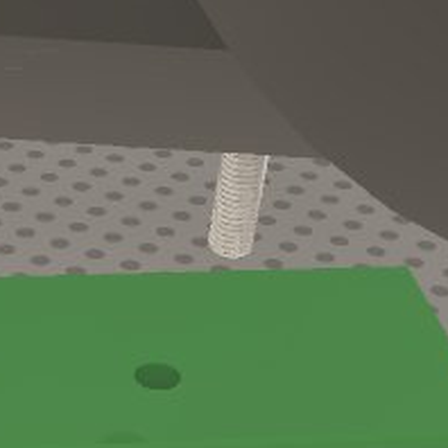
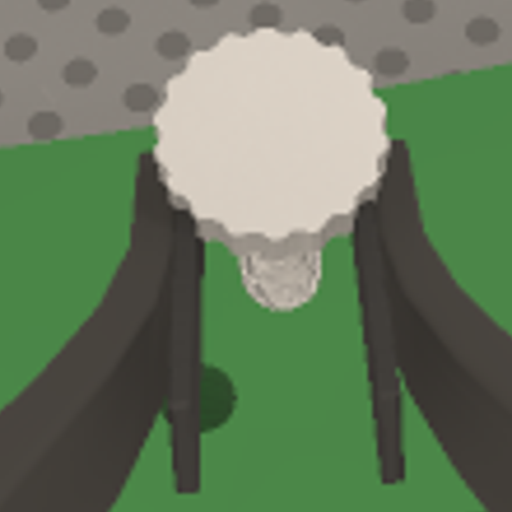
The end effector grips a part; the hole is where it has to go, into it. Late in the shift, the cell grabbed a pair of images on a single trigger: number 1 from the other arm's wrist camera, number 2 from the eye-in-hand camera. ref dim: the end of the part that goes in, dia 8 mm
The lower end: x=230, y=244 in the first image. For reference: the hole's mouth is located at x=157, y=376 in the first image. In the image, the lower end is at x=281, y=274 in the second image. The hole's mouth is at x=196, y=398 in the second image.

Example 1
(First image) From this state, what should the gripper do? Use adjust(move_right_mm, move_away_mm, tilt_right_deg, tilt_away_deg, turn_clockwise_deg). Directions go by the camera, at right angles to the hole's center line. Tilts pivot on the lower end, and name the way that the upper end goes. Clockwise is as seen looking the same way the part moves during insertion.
adjust(-10.8, -3.0, -2, 8, 0)
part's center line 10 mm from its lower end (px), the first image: x=237, y=199
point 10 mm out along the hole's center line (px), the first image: x=161, y=331
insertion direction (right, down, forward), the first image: [-0.04, 0.86, 0.50]
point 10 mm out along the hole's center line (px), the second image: x=188, y=364
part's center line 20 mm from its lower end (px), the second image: x=276, y=208
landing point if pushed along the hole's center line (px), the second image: x=295, y=378
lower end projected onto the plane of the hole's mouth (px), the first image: x=216, y=373
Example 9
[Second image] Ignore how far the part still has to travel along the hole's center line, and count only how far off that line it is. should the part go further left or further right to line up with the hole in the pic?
further left
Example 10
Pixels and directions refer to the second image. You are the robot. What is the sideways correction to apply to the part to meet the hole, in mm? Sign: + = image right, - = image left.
-11.2 mm
